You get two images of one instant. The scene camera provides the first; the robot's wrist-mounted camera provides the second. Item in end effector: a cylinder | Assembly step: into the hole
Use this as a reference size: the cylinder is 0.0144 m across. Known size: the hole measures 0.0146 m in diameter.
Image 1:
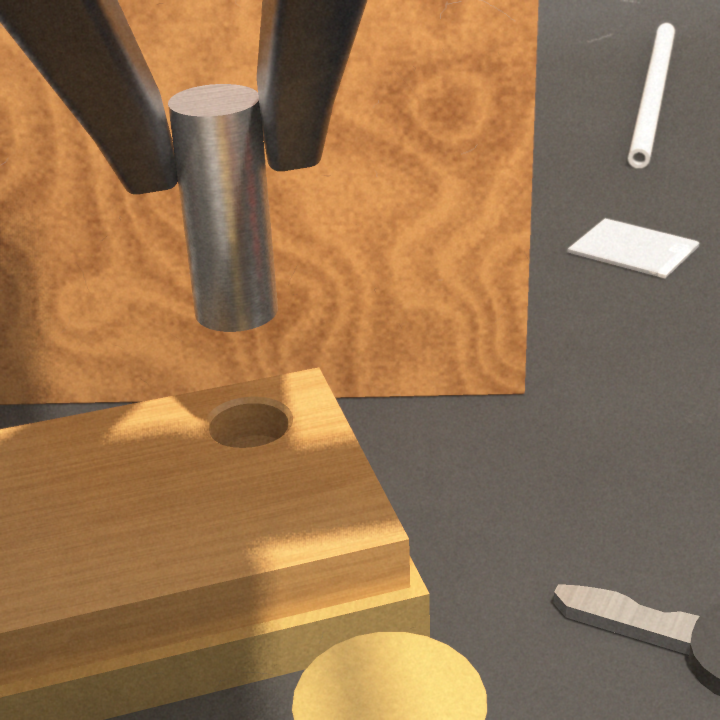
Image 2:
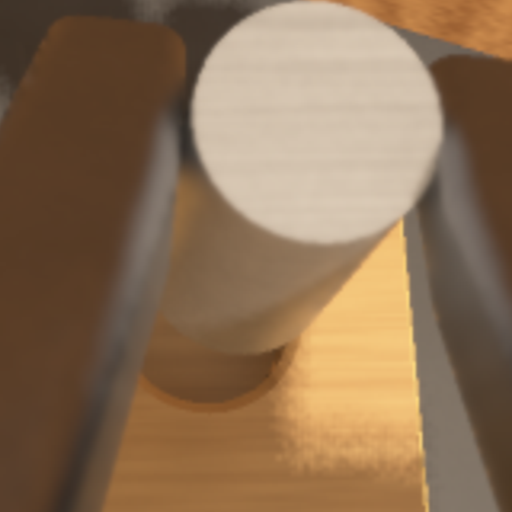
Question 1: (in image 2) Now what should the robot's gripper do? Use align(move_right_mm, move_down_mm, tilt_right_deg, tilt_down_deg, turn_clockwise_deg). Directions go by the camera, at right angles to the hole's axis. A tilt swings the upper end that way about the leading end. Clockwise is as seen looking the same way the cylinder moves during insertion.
align(0.0, 0.0, 0, 0, 0)
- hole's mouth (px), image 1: (248, 421)
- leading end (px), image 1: (236, 310)
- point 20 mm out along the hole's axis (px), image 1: (238, 327)
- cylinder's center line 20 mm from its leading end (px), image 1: (225, 205)
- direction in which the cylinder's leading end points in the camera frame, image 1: [0.04, 0.85, 0.53]
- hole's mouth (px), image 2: (204, 313)
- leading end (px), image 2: (238, 255)
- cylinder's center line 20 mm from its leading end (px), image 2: (274, 192)
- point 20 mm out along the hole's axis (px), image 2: (232, 264)
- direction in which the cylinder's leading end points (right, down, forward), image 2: [-0.01, 0.39, 0.92]
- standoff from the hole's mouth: 23.3 mm
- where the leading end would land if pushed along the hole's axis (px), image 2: (204, 313)
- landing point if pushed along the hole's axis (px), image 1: (248, 421)
